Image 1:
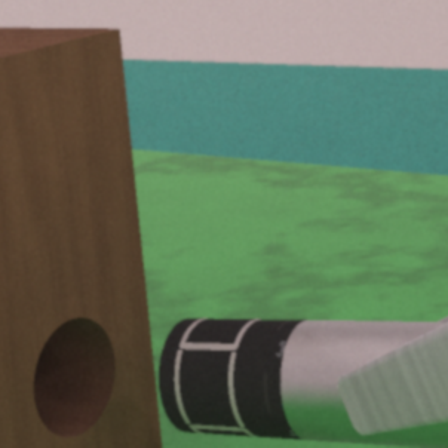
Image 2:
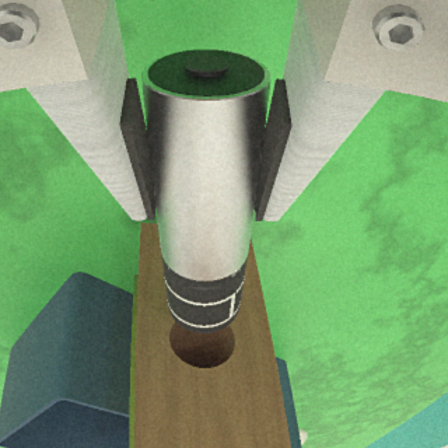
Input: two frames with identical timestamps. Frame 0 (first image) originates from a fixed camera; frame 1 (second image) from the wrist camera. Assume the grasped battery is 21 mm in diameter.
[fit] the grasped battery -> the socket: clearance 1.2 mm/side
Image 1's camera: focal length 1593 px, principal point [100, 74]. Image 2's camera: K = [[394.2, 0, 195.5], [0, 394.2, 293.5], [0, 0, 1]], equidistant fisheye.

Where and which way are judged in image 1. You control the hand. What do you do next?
Tilt the grasped battery's back end 7.5 degrees down in the image and 5.6 degrees closer to the camera, pivoting on its leading end. Shift the grasped battery 4.7 mm down in the image and 1.7 mm closer to the camera. Then push it straight in.
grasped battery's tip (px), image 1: [187, 374]
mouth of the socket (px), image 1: [75, 377]
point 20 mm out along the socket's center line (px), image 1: [152, 393]
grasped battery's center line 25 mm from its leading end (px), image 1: [307, 379]
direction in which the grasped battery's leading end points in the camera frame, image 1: [-0.82, 0.07, 0.57]
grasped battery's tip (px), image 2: [204, 302]
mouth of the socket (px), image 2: [202, 338]
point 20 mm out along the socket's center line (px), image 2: [211, 304]
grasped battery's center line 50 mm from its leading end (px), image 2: [205, 163]
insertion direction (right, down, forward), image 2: [-0.13, 0.61, 0.78]
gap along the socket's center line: 25.9 mm
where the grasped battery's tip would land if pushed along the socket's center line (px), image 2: [193, 347]
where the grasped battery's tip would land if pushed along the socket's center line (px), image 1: [86, 354]

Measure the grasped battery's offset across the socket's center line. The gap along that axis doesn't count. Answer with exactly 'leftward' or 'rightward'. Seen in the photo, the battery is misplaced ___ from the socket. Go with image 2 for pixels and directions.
leftward

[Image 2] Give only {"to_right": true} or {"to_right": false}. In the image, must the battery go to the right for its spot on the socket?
{"to_right": true}
